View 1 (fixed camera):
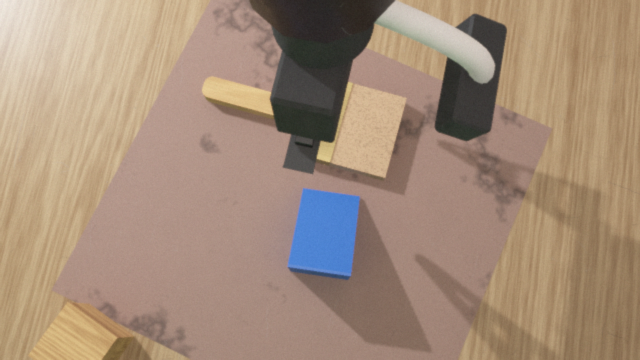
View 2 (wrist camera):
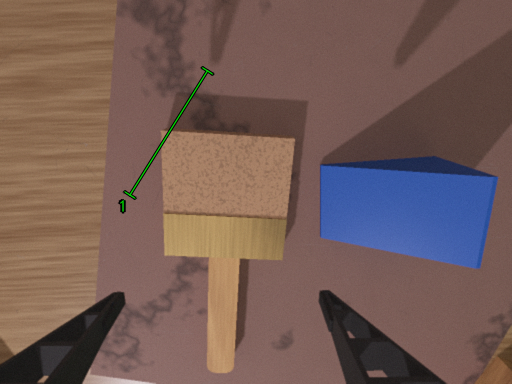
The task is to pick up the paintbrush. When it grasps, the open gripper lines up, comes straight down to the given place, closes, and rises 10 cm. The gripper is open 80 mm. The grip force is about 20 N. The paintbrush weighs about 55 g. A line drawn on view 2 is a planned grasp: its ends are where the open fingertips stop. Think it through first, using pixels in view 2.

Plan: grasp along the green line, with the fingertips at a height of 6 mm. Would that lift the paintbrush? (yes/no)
Open fingertips: (129, 195) and (207, 70)
Way in: clear.
The fingers overlap it by 6 mm from their tips.
They meet a corner or a slope.
That's too steep for friction to hold.
Answer: no
